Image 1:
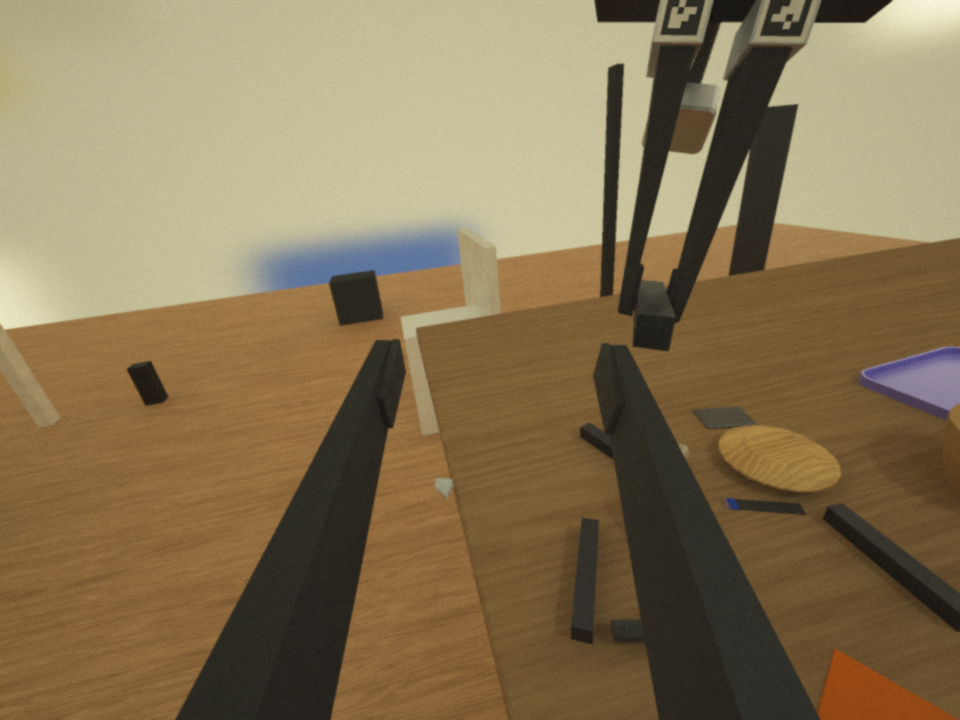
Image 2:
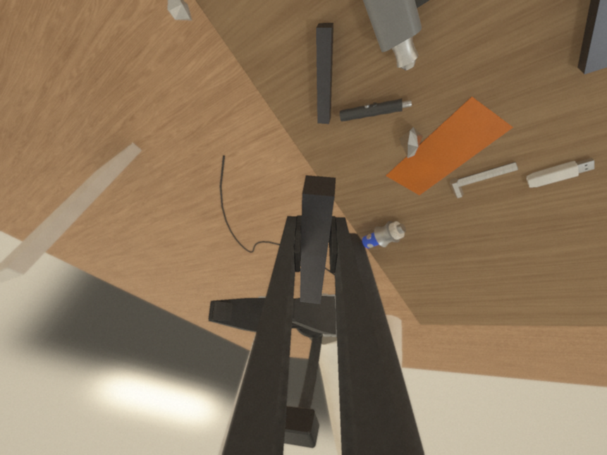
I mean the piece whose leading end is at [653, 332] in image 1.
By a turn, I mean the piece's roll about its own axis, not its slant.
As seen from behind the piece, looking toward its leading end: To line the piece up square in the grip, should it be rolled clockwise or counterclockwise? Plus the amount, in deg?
counterclockwise, 5°
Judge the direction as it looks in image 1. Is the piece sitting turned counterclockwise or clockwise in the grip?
counterclockwise
